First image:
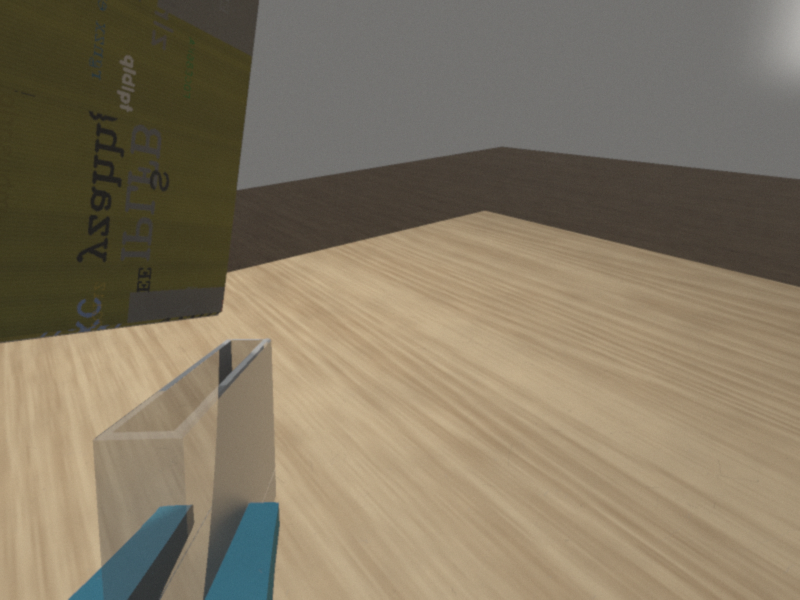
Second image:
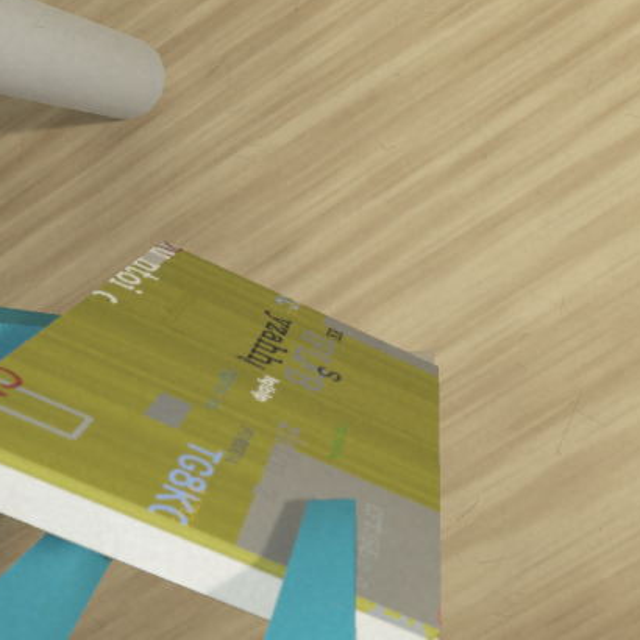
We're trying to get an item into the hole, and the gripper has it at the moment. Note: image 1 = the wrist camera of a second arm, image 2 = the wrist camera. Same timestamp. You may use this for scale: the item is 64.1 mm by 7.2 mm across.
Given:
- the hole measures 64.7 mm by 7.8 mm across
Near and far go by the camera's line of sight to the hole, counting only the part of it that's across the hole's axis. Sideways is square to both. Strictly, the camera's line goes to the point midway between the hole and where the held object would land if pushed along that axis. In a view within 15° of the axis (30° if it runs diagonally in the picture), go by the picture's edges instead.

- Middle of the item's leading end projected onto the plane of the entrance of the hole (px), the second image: (302, 312)
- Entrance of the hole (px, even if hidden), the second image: (286, 417)
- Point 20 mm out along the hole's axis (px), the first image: (206, 265)

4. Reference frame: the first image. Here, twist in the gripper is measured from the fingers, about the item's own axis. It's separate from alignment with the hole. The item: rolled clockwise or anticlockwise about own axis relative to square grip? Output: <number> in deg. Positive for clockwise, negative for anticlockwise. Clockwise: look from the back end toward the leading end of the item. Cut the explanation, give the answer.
28
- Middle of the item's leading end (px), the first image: (90, 327)
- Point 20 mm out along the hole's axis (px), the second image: (272, 444)

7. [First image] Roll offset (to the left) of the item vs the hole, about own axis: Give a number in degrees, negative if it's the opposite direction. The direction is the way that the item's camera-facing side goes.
28
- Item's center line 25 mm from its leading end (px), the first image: (101, 196)

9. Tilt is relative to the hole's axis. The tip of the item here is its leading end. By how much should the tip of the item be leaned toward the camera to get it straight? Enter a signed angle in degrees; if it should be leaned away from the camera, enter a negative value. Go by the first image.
5°

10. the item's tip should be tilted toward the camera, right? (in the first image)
yes

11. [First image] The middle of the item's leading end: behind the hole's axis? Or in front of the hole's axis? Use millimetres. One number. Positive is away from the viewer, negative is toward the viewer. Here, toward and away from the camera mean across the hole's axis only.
12.1

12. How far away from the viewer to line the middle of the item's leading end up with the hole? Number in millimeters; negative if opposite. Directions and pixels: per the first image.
-12.1
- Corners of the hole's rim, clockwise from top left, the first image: (111, 432), (231, 340), (263, 339), (173, 431)
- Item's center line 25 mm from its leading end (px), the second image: (276, 360)
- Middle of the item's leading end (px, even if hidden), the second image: (297, 317)
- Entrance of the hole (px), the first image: (211, 371)
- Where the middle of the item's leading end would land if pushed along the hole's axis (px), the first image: (92, 369)

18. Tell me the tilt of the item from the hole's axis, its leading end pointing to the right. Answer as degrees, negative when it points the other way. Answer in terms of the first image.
-8

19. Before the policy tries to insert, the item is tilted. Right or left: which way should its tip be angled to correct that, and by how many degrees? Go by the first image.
Right, 8 degrees
